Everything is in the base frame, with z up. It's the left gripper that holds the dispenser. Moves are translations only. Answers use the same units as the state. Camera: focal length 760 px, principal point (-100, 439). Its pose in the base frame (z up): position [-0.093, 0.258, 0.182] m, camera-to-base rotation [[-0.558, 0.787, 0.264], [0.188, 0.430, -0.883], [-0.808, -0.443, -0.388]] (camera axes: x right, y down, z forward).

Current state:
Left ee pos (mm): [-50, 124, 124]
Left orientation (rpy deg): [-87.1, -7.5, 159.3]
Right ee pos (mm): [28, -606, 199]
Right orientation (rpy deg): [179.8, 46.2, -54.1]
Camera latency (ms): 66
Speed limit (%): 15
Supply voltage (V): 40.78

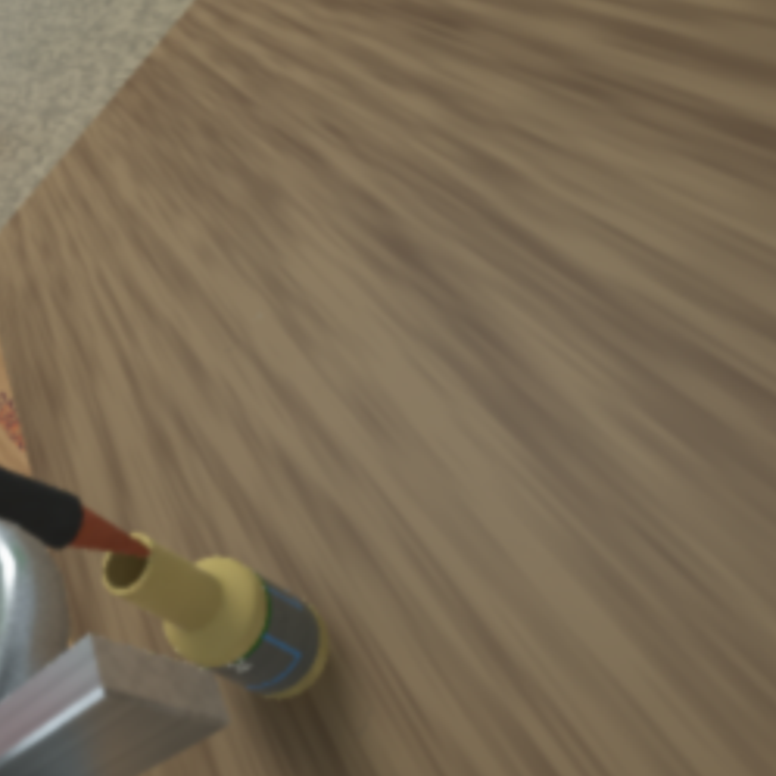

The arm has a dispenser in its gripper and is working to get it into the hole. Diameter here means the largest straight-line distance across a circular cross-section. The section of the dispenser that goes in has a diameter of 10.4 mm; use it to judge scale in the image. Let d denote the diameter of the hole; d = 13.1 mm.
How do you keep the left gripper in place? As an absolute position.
[-50, 124, 124]
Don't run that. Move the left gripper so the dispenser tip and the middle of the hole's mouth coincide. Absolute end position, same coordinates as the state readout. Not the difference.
[-44, 121, 124]
